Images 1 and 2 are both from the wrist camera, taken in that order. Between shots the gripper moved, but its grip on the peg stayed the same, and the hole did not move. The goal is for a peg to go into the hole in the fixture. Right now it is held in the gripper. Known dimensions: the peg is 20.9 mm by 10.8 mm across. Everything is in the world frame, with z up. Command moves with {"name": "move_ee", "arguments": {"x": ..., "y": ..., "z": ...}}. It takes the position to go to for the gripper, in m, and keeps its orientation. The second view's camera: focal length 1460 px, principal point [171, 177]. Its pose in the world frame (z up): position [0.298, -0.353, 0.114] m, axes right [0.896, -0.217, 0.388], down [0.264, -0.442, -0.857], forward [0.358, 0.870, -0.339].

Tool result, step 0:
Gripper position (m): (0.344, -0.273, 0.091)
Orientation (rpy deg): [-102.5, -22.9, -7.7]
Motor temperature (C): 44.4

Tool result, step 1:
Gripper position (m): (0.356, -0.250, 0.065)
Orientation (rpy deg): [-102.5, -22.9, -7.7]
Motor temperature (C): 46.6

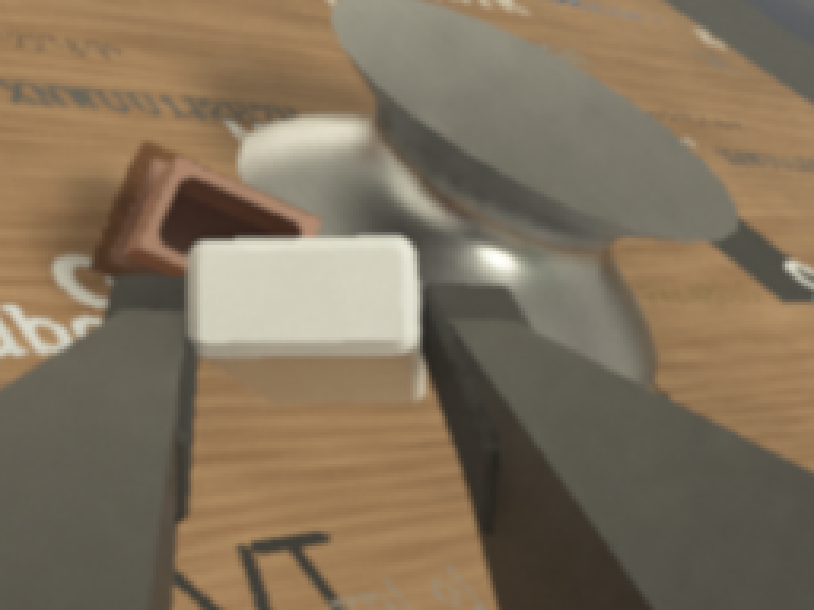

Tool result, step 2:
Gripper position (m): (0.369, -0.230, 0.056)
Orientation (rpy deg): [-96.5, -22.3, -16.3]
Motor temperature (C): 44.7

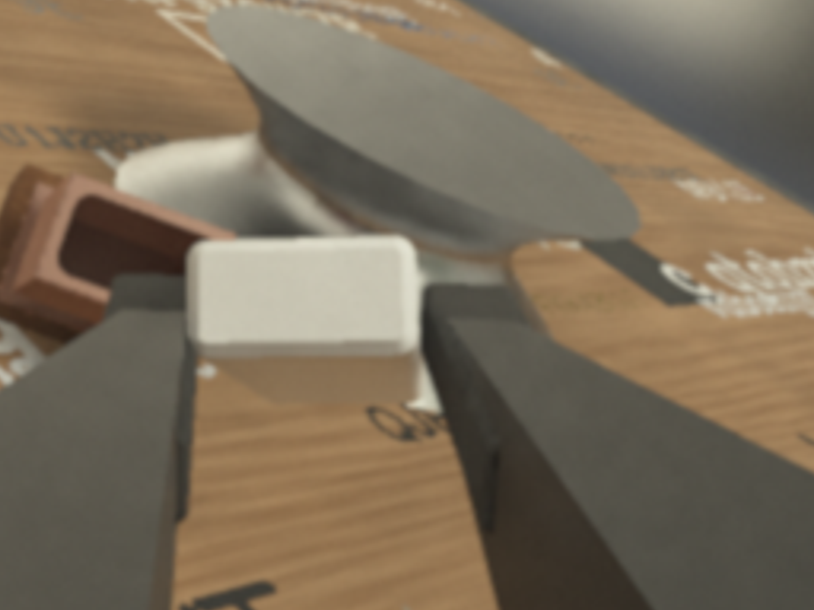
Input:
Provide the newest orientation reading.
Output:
[-96.5, -22.3, -16.3]

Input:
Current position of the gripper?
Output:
(0.369, -0.230, 0.056)

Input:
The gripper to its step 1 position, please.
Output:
{"name": "move_ee", "arguments": {"x": 0.356, "y": -0.250, "z": 0.065}}
